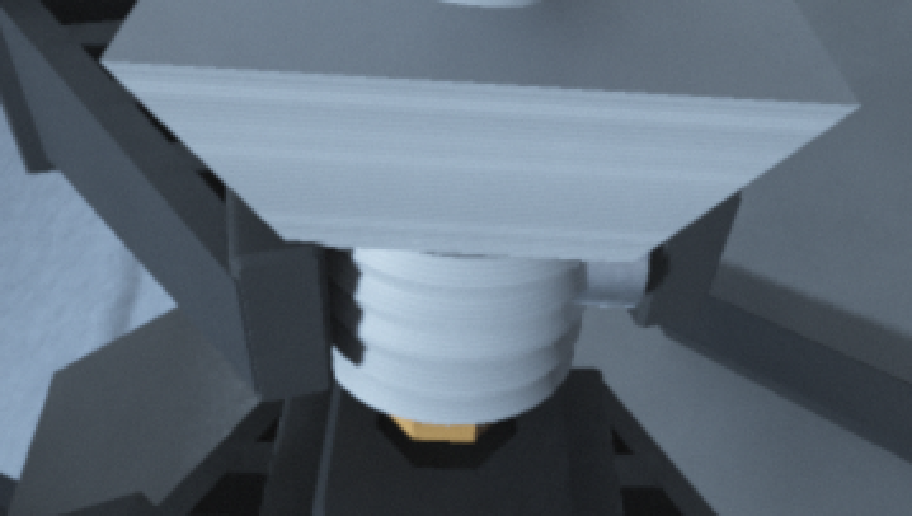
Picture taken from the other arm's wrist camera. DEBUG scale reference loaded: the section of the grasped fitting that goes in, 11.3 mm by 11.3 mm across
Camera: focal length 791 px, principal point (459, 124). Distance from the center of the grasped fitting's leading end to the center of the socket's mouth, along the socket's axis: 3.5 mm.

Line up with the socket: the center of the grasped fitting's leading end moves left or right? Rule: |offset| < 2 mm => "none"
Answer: none
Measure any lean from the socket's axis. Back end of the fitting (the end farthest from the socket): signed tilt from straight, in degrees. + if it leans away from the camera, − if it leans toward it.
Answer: -2°
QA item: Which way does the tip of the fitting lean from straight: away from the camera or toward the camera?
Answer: The tip leans 2° away from the camera.
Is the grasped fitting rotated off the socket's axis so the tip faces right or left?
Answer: Left
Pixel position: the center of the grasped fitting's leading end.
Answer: (444, 379)
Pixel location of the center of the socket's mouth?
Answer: (447, 403)
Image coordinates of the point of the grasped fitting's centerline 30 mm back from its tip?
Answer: (471, 87)
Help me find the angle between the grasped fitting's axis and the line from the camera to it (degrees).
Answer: 33°
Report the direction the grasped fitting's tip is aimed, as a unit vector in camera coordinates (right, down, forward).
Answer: [-0.07, 0.78, 0.63]
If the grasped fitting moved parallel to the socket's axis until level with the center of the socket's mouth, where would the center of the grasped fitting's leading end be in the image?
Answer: (443, 404)
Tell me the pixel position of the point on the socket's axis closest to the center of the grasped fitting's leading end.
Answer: (448, 378)
